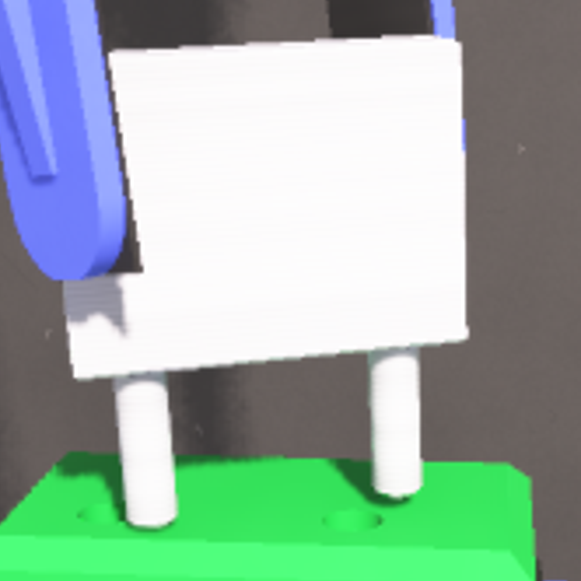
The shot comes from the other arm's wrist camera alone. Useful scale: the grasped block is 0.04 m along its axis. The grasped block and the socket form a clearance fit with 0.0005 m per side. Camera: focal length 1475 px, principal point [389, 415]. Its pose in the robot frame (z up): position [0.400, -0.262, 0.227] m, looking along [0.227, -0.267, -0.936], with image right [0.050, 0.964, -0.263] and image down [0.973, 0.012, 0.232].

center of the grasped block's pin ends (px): [277, 506]
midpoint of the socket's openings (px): [229, 516]
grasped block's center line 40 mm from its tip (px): [248, 49]
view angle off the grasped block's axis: 68.9°
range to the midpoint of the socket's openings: 13.4 cm
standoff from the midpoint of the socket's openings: 1.1 mm
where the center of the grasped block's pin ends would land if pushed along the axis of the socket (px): [277, 518]
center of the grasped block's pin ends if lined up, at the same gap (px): [229, 505]
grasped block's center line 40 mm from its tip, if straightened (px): [269, 48]
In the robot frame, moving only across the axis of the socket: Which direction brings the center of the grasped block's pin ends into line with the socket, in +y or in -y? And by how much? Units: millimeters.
-y, 4.3 mm
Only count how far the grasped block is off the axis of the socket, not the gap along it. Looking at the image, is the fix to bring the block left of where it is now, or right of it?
The fix is to bring it left.
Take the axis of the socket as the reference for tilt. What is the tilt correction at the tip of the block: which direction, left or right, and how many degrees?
Left, 2.5°
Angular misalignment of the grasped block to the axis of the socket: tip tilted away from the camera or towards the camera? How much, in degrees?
away, 1.3°
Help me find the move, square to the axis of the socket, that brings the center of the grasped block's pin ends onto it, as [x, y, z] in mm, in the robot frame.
[-0.3, -4.3, 0.8]
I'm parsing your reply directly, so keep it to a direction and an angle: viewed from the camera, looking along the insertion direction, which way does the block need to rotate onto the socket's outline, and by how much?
clockwise 18.1°
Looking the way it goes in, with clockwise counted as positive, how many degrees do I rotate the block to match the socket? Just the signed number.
+18.1
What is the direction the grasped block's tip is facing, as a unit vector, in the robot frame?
[1.00, -0.04, -0.08]
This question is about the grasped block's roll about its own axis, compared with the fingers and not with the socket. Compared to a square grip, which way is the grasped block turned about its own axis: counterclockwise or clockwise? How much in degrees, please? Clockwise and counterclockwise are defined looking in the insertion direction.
clockwise, 29.3°
